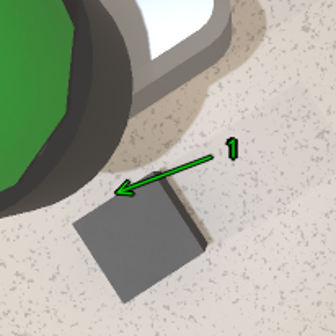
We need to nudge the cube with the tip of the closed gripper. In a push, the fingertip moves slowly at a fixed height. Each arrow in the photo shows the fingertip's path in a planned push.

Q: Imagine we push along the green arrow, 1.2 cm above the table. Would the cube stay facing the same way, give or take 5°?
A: No.
